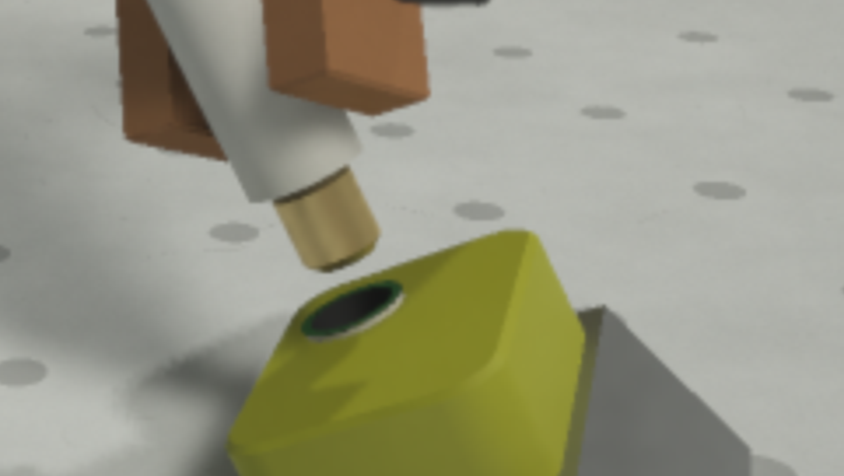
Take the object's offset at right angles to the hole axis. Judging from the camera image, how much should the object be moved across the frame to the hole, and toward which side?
3 mm toward the left
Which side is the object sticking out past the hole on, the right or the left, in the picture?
right
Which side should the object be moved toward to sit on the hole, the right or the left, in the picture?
left
